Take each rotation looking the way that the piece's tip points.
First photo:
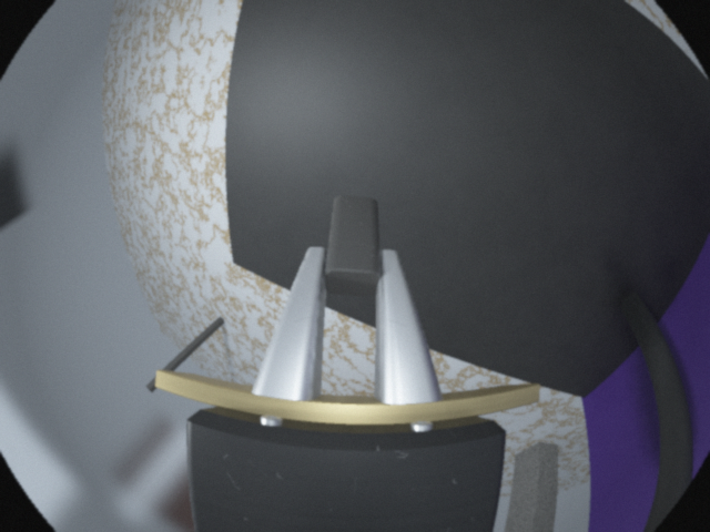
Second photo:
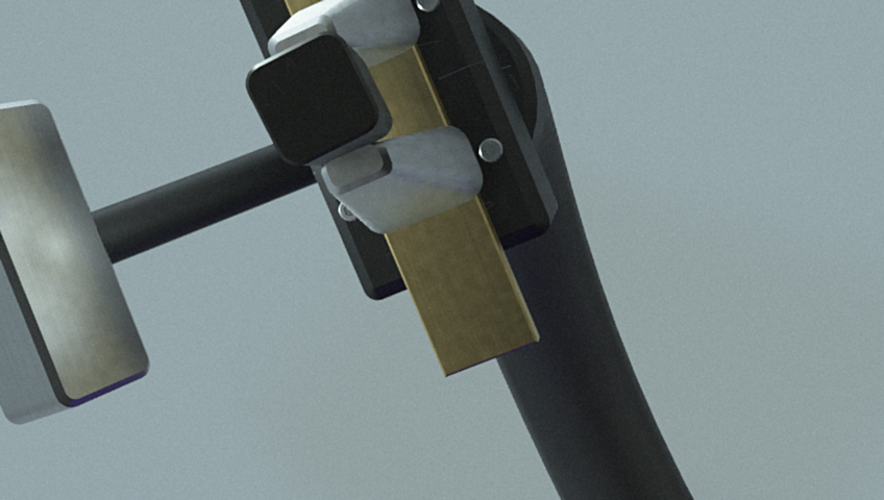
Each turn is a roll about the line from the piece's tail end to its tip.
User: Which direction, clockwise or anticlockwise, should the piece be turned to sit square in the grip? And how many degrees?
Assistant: anticlockwise, 4°
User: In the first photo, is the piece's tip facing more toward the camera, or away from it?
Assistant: away
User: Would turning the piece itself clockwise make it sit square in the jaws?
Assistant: no
